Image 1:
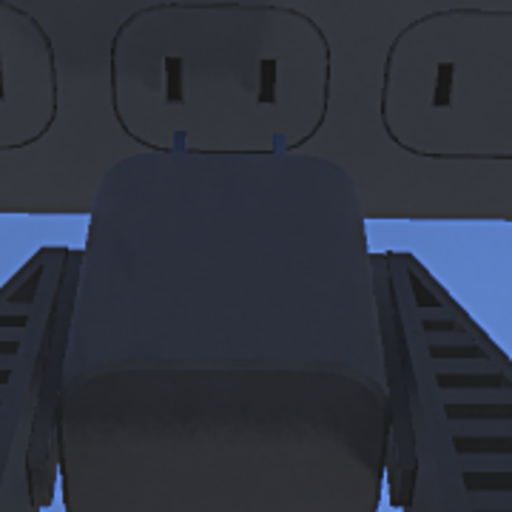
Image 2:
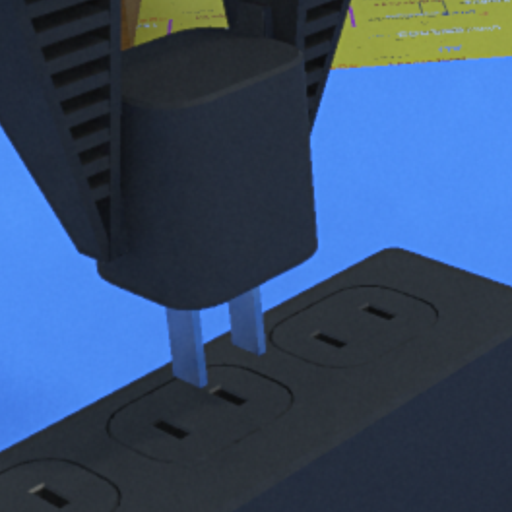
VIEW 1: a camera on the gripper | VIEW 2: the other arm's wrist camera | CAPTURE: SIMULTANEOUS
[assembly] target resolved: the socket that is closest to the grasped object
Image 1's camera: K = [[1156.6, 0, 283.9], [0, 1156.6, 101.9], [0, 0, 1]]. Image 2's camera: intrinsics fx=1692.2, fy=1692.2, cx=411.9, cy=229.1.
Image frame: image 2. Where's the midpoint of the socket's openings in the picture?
(200, 411)
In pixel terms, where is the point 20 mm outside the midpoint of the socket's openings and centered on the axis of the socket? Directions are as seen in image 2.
(188, 303)
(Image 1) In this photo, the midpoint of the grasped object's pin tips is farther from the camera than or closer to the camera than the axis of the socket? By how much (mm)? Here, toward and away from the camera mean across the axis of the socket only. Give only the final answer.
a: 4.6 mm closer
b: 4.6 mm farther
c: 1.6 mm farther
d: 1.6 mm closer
b
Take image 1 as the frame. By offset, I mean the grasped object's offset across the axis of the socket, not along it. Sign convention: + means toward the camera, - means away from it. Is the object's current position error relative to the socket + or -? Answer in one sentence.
The error is -.
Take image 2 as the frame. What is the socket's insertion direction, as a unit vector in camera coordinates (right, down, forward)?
[0.04, 0.90, 0.43]
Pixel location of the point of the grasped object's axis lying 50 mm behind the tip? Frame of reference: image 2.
(188, 70)
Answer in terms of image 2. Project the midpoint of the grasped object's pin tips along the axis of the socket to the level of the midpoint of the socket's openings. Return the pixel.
(225, 416)
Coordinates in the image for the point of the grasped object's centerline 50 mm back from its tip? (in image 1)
(223, 456)
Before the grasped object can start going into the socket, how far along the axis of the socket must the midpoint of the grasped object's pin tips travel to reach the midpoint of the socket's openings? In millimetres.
9.6 mm
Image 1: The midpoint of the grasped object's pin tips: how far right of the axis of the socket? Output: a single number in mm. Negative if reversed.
+1.4
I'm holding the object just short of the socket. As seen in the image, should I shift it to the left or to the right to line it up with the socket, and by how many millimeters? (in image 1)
To the left, 1.4 mm
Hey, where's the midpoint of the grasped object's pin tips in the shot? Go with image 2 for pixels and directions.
(220, 365)
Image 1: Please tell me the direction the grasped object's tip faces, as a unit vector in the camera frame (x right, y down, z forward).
[-0.03, -0.54, 0.84]
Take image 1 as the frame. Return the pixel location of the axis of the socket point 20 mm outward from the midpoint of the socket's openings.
(217, 169)
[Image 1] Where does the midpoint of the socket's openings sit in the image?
(220, 82)
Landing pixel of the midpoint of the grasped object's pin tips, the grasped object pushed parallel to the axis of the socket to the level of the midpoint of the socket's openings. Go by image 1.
(230, 110)
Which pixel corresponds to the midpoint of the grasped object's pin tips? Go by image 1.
(229, 150)
